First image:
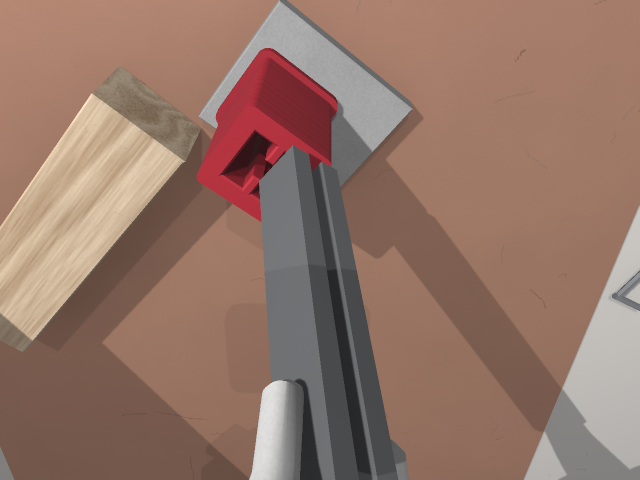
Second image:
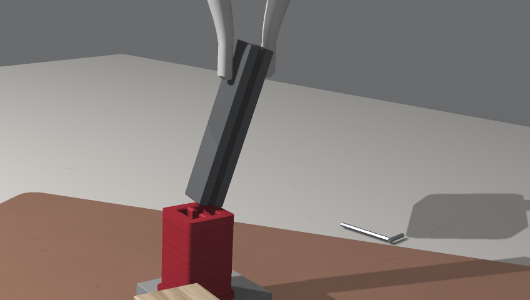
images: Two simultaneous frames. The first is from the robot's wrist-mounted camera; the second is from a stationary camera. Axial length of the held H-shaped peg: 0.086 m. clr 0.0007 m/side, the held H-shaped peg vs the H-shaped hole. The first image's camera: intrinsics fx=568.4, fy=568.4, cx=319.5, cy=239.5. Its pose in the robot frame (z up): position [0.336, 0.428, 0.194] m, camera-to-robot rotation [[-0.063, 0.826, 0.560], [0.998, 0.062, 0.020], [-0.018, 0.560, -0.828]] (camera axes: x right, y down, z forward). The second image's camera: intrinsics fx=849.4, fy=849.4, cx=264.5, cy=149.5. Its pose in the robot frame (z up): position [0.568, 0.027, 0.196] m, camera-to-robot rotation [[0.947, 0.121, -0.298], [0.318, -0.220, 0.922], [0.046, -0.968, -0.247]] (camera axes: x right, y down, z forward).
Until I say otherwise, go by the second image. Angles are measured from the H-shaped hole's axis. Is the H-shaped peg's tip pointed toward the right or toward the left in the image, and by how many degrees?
Toward the left, 16°
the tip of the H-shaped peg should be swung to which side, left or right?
right
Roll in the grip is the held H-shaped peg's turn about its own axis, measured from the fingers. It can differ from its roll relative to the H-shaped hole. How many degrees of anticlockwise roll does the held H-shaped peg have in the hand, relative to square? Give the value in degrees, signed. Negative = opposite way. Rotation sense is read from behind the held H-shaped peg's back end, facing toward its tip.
1
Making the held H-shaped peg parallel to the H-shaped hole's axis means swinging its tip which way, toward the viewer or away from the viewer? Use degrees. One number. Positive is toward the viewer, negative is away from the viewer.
-3
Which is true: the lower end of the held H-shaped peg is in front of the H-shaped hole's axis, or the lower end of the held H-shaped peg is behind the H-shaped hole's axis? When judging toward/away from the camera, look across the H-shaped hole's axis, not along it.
Behind
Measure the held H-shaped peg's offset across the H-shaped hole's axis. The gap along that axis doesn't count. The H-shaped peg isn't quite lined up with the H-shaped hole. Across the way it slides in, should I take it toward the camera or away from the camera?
toward
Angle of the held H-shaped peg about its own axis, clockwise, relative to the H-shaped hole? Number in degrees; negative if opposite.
1
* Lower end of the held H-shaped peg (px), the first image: x=297, y=174
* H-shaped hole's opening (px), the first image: x=263, y=171
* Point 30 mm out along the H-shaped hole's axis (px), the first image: x=250, y=231
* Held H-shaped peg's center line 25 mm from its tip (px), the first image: x=306, y=243
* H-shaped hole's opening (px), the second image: x=198, y=211
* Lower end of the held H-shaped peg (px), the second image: x=203, y=201
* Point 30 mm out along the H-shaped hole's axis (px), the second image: x=199, y=155
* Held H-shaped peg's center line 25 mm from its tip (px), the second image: x=217, y=156
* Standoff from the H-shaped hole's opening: 2.7 mm
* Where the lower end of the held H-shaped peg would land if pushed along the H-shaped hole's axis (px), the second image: x=203, y=205
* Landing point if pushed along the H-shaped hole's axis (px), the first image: x=298, y=169
